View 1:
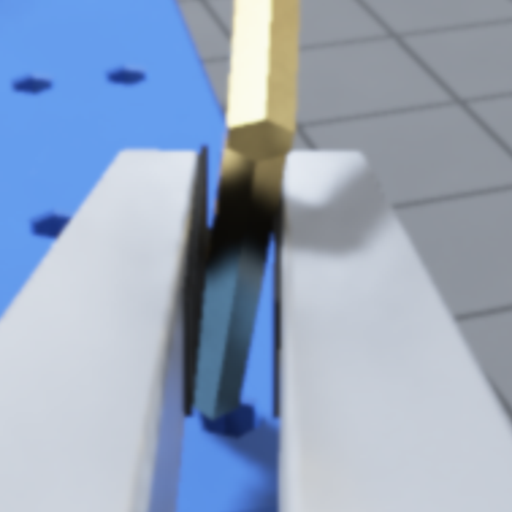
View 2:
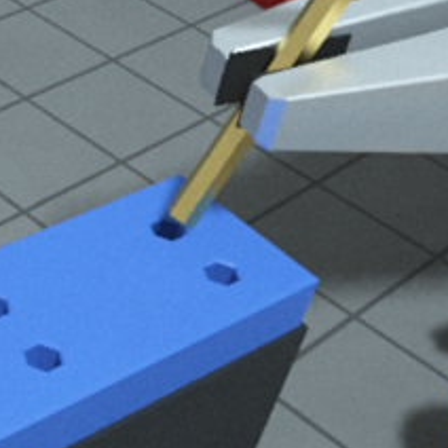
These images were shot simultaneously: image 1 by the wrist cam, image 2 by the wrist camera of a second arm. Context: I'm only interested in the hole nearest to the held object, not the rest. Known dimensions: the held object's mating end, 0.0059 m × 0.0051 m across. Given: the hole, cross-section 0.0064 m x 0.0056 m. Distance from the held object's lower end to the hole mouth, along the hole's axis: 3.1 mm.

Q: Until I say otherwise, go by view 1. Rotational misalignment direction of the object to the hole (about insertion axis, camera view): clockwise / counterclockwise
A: clockwise
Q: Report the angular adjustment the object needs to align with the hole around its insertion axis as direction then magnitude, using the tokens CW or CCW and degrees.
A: CCW 13
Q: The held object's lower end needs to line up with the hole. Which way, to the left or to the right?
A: Right
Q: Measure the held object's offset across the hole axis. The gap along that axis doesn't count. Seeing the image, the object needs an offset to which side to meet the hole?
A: The right
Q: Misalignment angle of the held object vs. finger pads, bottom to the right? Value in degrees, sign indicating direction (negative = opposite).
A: -6
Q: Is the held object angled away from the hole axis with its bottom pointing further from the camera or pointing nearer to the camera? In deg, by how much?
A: Further, 29 deg
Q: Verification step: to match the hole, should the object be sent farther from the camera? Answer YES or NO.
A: YES
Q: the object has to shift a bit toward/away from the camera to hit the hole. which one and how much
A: away, 1 mm
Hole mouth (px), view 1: (230, 414)
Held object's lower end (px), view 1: (214, 391)
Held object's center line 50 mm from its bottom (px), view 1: (264, 91)
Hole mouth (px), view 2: (167, 228)
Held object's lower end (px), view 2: (179, 219)
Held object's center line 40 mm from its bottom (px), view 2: (315, 21)
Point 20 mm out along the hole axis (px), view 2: (194, 137)
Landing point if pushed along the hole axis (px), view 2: (175, 232)
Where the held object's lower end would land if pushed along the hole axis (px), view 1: (214, 419)
